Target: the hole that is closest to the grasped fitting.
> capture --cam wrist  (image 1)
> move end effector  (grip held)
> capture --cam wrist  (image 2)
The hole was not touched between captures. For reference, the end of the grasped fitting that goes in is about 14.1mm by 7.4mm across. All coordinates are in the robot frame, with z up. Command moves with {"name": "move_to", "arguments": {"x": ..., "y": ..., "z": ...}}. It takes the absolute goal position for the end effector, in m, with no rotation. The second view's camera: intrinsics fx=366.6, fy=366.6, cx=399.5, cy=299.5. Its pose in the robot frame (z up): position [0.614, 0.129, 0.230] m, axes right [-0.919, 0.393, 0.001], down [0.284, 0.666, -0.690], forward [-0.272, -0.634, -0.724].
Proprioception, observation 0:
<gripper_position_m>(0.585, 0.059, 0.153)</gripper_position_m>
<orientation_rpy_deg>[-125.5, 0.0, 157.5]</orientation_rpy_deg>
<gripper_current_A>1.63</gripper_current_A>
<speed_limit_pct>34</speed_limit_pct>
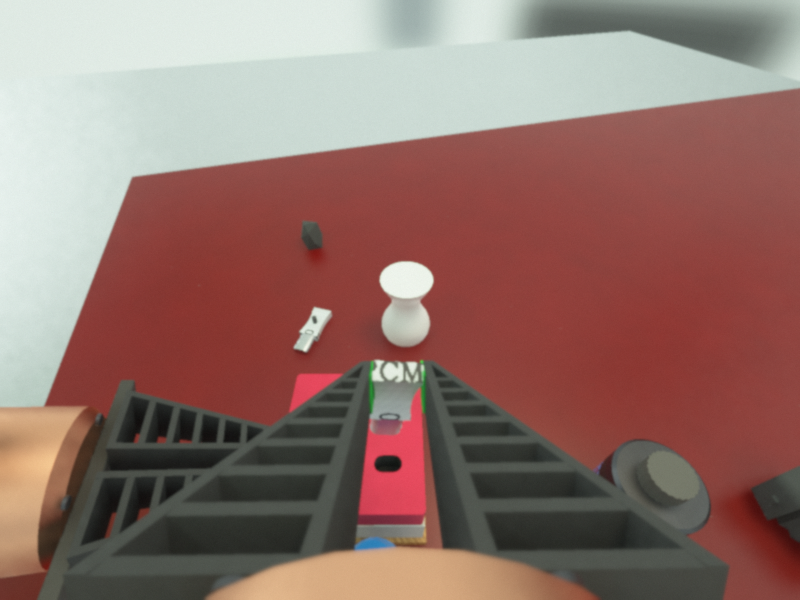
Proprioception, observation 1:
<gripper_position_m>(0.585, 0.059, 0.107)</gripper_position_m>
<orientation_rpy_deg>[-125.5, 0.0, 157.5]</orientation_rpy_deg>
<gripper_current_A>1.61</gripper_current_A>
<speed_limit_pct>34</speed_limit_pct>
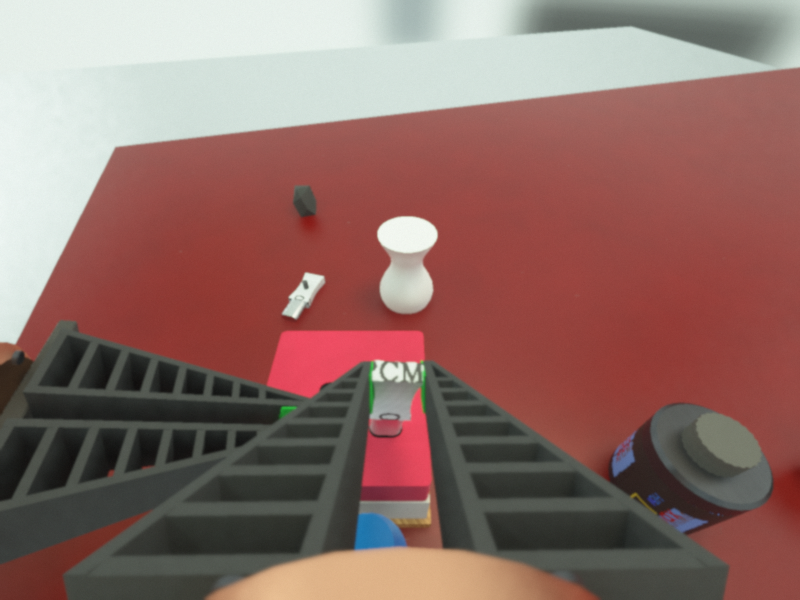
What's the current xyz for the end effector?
(0.585, 0.059, 0.107)
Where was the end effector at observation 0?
(0.585, 0.059, 0.153)
